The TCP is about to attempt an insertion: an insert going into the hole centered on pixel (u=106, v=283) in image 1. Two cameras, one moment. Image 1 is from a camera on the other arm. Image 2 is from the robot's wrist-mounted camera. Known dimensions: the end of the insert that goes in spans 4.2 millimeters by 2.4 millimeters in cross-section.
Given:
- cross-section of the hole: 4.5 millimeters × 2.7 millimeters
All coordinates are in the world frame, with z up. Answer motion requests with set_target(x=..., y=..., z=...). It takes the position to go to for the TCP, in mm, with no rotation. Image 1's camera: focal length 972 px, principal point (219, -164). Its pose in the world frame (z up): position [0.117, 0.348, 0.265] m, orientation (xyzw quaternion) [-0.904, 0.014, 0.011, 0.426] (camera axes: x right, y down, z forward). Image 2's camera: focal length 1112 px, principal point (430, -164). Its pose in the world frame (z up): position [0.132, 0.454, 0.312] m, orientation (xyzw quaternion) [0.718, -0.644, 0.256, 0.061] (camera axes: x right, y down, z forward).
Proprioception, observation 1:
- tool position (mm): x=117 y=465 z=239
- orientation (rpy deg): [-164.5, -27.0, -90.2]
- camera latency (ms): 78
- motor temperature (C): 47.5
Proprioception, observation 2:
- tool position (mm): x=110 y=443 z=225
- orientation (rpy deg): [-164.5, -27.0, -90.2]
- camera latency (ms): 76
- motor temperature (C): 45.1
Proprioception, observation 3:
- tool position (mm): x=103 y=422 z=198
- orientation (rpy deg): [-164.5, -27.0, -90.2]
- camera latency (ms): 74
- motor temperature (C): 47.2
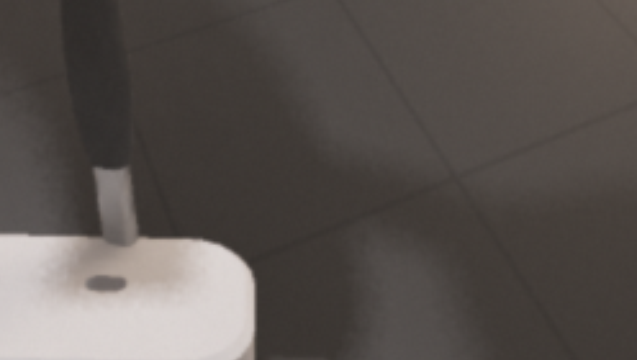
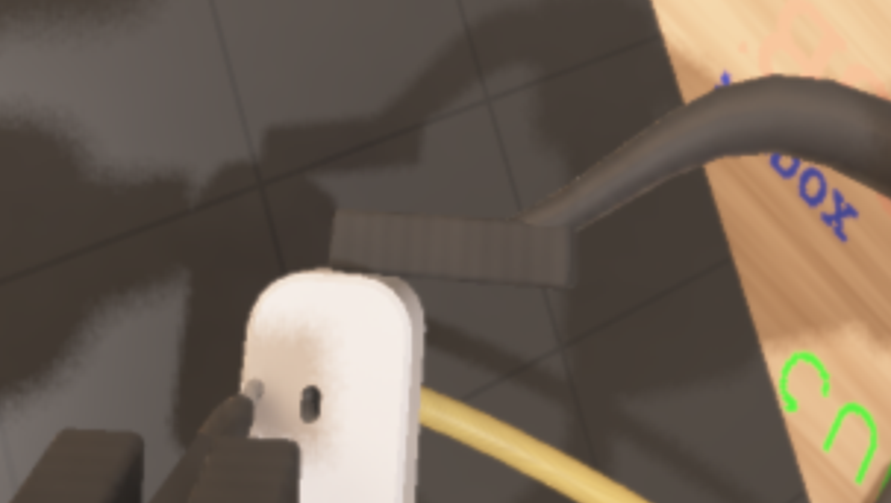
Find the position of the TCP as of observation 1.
x=117 y=465 z=239
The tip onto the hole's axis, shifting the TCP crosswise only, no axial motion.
set_target(x=102, y=415, z=202)
